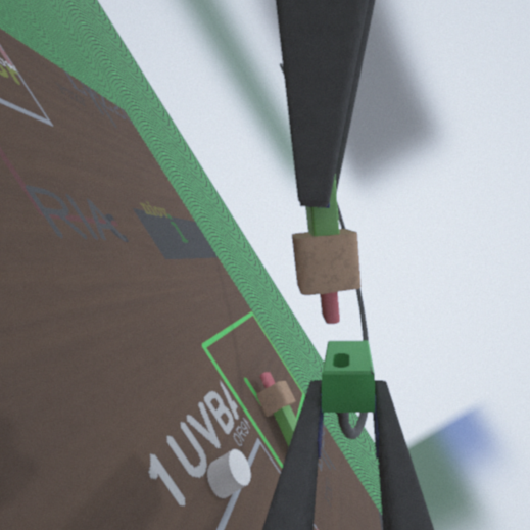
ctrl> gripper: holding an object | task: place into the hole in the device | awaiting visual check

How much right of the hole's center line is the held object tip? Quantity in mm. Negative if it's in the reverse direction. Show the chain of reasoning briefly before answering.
Leading end at [330, 318], hole at [341, 360]
Gap along the axis ≈ 19.0 mm
Pushed straight in, it lands at [331, 367]
Its miss has a component of 10.3 px left
Scale that way ≈ 2.58 px/mm
Offset = 10.3 / 2.58 = 4.0 mm
Answer: -4.0

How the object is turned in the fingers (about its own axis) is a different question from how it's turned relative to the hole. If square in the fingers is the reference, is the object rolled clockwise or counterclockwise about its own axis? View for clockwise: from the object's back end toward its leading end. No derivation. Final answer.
counterclockwise

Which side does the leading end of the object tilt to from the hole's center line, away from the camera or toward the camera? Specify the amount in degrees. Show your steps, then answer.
If it were straight, the object would be seen about 76° from end-on
It's seen about 71° from end-on
Its back end leans 76 - 71 = 5° toward the camera, so its leading end points away from the camera
Answer: away, 5°

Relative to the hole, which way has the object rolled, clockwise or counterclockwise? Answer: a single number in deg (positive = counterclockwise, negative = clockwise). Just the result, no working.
13

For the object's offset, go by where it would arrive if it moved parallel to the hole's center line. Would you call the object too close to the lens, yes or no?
Yes

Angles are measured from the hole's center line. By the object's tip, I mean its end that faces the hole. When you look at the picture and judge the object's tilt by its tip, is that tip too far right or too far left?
The tip is too far right.

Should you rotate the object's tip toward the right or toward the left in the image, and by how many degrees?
Toward the left, 4°

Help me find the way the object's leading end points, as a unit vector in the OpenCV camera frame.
[0.08, 0.97, 0.23]

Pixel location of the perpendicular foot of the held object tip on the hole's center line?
[341, 313]
